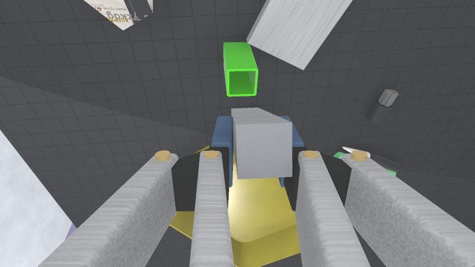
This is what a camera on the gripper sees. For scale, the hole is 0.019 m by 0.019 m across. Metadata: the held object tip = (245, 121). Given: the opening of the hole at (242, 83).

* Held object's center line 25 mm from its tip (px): (248, 126)
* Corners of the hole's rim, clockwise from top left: (229, 71), (255, 70), (254, 93), (229, 94)
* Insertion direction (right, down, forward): [-0.09, -0.64, 0.76]
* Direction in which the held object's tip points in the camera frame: [-0.04, -0.15, 0.99]
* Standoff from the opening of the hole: 37.0 mm
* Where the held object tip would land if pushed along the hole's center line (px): (239, 91)
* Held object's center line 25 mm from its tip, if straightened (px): (249, 147)
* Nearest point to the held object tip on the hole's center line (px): (248, 111)
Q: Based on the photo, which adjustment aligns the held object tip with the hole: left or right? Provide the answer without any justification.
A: Right
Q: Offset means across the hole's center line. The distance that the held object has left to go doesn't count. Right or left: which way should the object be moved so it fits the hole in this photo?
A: right
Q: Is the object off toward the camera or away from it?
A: away
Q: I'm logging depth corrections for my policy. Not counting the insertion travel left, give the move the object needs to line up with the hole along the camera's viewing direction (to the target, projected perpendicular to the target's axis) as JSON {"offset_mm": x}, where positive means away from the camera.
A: {"offset_mm": -6.8}
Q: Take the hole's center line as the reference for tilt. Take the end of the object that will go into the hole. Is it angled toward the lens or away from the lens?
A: Away from the lens
